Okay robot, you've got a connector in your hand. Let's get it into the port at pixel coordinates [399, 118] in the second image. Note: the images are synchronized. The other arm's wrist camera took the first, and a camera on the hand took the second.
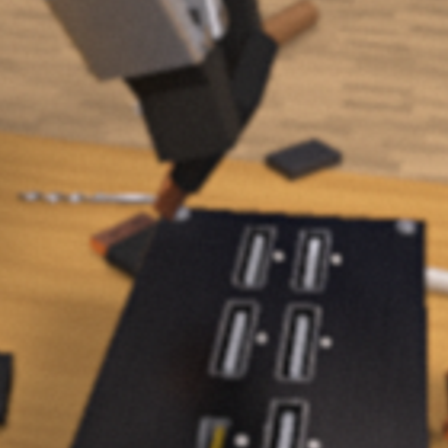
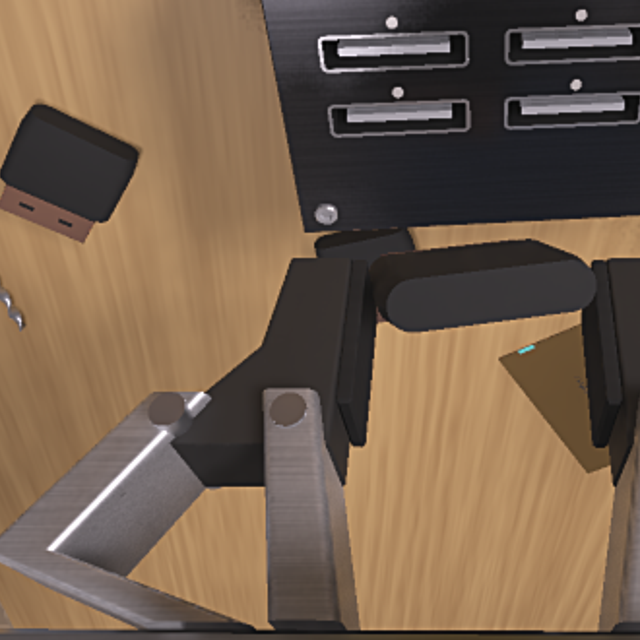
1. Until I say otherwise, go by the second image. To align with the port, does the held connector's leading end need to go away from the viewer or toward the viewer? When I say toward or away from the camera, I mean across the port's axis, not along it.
toward
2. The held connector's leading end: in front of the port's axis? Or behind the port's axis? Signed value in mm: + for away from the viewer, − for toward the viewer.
16.9
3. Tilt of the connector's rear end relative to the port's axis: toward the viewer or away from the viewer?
toward
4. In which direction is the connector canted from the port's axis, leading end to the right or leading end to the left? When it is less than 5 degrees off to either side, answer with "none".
left
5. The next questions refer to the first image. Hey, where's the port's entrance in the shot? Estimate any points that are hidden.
[254, 255]
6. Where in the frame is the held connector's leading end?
[174, 181]
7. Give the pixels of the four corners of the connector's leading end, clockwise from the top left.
[176, 144], [196, 155], [171, 222], [150, 209]
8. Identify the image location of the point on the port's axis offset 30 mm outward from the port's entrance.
[253, 142]
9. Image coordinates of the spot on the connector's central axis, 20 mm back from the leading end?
[216, 121]
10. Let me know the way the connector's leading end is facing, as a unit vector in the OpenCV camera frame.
[-0.59, 0.66, 0.46]
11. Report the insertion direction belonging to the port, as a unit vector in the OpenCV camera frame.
[-0.08, 0.90, 0.43]
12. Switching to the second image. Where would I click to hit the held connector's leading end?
[449, 260]
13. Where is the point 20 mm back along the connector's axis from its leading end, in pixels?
[470, 277]
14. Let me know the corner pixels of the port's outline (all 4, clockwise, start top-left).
[330, 108], [466, 102], [466, 128], [334, 134]
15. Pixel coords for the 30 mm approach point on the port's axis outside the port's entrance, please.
[398, 209]
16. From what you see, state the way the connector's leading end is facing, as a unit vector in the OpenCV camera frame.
[-0.19, -0.09, 0.98]
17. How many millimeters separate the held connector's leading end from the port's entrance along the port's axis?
23.2 mm
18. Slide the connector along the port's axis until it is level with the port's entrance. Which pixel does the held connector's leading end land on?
[445, 189]
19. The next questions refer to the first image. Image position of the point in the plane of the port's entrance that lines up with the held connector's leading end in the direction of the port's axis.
[178, 268]
